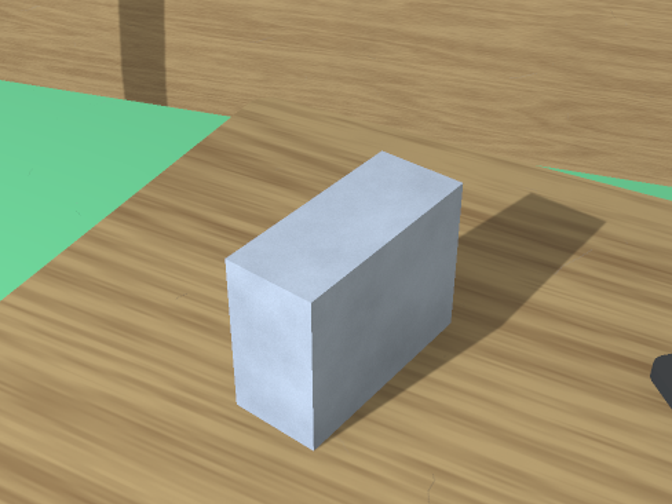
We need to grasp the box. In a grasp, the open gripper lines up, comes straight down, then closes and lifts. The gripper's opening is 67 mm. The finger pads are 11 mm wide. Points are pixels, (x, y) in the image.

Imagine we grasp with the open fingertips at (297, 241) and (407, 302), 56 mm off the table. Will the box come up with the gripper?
Yes.
